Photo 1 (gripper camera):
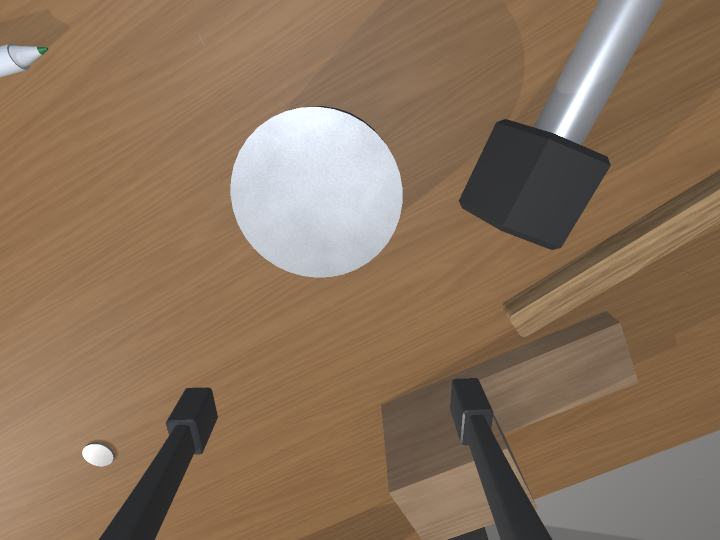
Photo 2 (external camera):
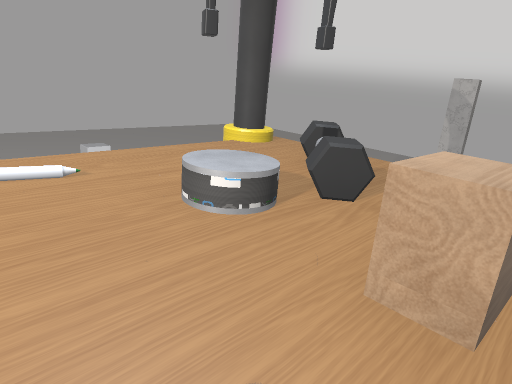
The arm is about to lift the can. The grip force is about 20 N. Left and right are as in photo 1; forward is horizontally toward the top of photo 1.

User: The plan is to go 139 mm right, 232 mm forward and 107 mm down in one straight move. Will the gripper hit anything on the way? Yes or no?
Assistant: Yes
